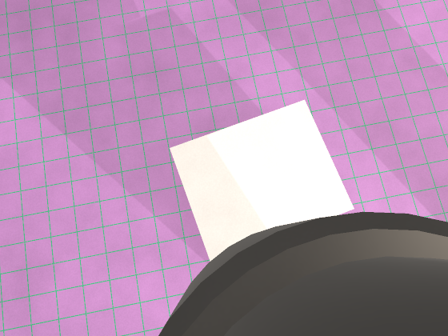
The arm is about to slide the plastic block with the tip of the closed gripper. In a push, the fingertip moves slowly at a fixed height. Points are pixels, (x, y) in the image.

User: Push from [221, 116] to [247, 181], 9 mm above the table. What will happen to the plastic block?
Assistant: It slides along with almost no turn.
